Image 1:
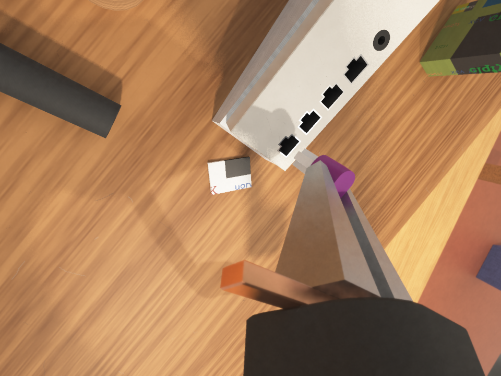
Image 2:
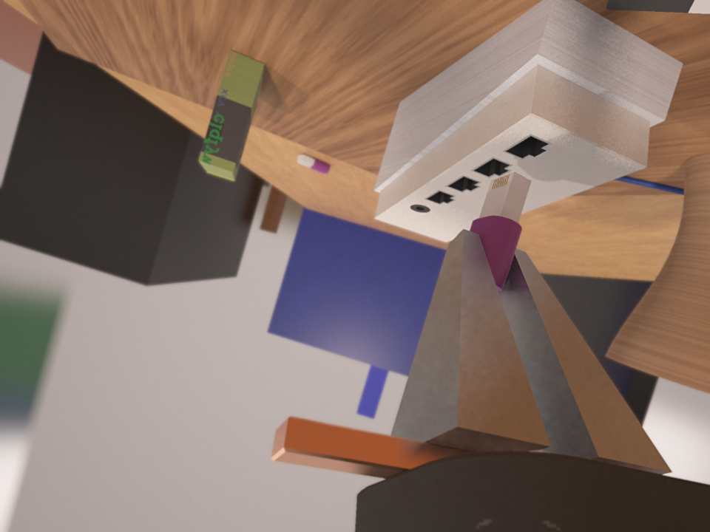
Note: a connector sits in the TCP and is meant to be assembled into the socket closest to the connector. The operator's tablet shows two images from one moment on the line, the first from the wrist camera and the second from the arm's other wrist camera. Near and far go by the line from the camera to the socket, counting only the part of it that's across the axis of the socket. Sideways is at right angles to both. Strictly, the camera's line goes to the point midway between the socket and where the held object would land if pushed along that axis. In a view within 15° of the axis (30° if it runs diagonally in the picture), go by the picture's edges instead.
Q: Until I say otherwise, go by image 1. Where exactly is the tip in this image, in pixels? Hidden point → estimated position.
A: [301, 158]
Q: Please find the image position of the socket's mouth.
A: [289, 145]
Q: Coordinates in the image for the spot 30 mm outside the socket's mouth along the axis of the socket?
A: [309, 168]
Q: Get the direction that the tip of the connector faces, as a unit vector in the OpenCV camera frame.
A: [-0.38, -0.47, 0.80]
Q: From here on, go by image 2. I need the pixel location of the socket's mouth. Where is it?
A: [526, 147]
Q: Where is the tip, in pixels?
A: [510, 180]
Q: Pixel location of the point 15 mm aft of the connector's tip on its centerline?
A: [496, 223]
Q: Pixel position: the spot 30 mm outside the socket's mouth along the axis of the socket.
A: [514, 234]
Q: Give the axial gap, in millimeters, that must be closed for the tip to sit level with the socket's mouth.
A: 13.2 mm
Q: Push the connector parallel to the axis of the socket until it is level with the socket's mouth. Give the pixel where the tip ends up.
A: [516, 142]
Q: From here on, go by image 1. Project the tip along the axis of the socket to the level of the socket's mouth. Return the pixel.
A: [293, 149]
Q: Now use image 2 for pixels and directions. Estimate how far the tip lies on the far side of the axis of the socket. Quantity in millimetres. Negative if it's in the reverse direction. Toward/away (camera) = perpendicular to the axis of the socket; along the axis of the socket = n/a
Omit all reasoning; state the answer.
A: -2.7
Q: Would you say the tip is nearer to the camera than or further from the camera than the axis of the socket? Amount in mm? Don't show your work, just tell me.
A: 2.7 mm nearer
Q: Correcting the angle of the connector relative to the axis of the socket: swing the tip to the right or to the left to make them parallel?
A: left
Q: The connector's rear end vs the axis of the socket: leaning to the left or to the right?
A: left
